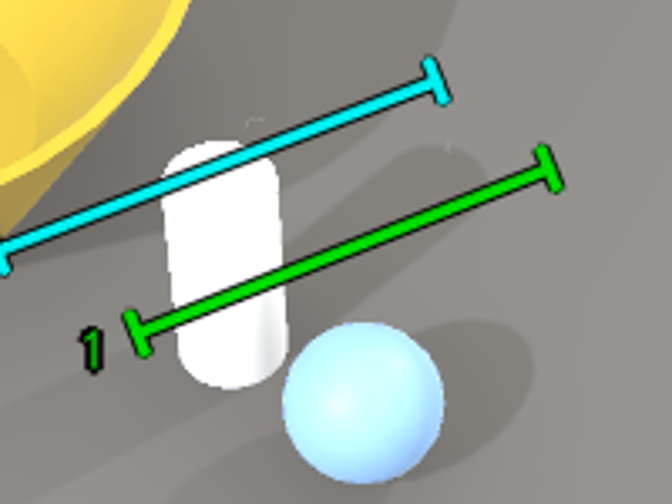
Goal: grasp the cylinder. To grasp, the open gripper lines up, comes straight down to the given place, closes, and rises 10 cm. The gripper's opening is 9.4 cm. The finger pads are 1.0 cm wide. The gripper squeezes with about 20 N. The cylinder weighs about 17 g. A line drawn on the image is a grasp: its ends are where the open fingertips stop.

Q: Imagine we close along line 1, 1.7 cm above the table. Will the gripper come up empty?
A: No.
